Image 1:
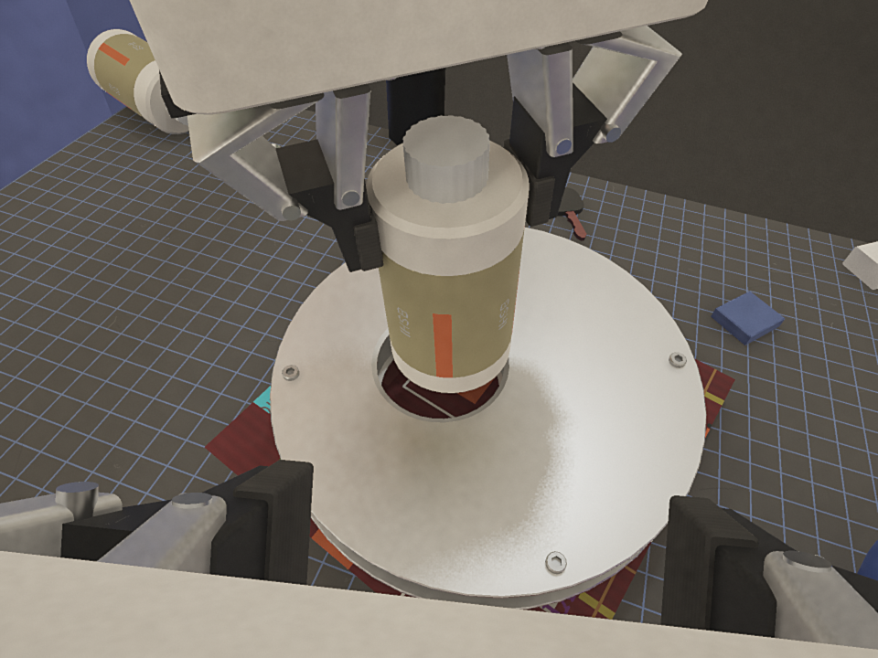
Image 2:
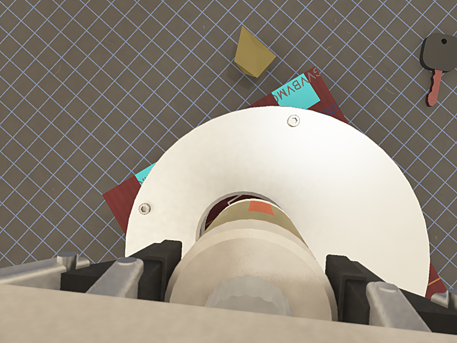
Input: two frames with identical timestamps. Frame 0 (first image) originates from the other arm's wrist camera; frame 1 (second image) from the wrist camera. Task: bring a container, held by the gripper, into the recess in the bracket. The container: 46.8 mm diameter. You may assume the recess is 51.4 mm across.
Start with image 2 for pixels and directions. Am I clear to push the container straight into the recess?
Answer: No. Shift the container 5.1 mm left. Then slide it straight in.

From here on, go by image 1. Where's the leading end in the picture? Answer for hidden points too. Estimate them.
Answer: (450, 345)

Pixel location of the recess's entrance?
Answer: (440, 361)

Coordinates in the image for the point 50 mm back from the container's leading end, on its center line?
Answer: (448, 255)

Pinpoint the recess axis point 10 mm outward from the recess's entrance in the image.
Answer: (440, 346)

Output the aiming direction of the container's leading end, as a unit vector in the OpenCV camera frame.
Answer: [0.03, 0.61, 0.79]

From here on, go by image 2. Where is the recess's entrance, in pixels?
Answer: (243, 240)

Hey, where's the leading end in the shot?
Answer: (253, 241)

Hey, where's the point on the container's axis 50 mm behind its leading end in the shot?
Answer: (250, 275)

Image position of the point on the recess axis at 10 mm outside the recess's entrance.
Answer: (243, 245)

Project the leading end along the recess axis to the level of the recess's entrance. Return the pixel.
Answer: (252, 238)

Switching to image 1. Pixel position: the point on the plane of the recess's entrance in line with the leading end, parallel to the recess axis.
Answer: (450, 354)

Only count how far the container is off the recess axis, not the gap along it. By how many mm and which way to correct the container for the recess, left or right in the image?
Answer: 4.1 mm left

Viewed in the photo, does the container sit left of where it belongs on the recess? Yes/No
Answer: No

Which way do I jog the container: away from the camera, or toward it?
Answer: toward

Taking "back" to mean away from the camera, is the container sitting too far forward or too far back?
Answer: too far back
